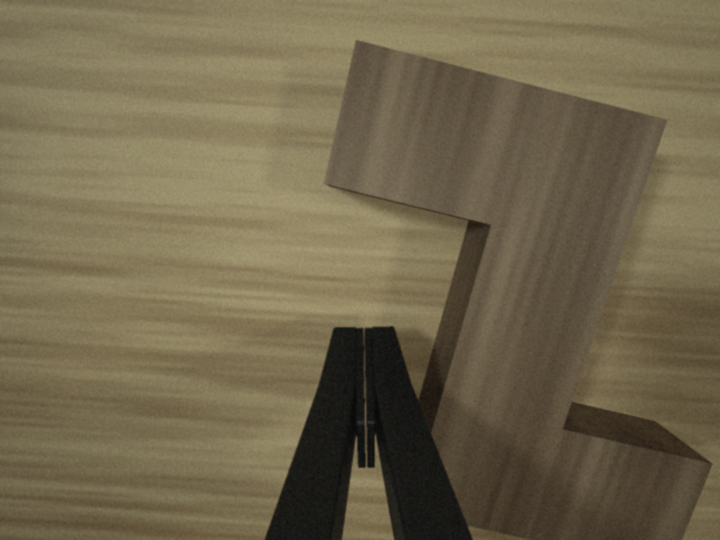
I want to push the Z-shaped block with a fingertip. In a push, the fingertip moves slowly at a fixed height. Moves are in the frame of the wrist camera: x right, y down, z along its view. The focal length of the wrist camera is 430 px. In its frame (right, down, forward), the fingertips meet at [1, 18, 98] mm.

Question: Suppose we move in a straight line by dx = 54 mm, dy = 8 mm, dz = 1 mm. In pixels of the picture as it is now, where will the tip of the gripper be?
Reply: [597, 384]

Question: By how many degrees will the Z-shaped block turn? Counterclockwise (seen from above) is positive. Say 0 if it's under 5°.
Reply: 40
